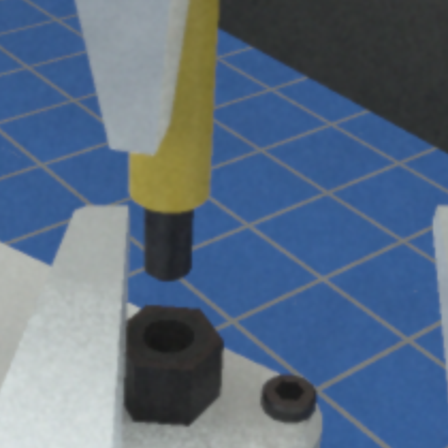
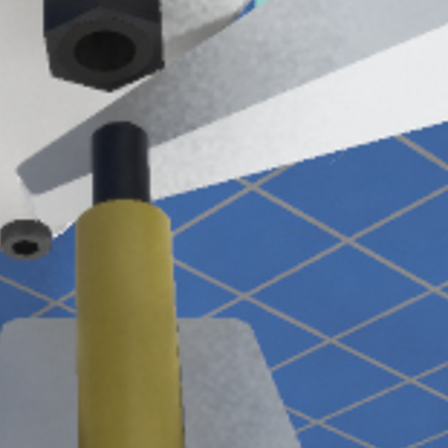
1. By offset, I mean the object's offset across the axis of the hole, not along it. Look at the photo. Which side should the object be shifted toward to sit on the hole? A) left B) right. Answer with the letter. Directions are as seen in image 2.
A
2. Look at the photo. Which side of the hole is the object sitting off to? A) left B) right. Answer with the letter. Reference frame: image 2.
B
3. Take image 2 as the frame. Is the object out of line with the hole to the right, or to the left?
right
